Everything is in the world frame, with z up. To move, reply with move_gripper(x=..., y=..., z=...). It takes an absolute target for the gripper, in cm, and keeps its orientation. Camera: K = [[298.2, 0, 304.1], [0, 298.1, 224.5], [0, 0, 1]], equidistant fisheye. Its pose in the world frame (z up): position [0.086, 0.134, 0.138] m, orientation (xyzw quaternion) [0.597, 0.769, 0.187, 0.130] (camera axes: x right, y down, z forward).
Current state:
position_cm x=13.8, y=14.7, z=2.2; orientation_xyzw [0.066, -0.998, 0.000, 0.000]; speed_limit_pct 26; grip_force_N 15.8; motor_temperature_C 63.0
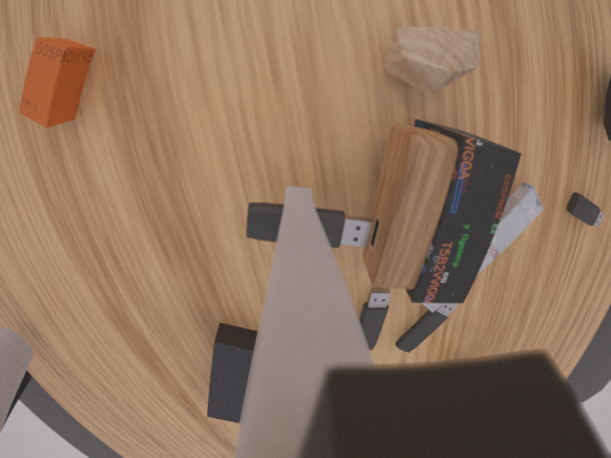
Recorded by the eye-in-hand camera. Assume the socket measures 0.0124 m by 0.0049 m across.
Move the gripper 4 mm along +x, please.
move_gripper(x=14.2, y=14.7, z=2.2)
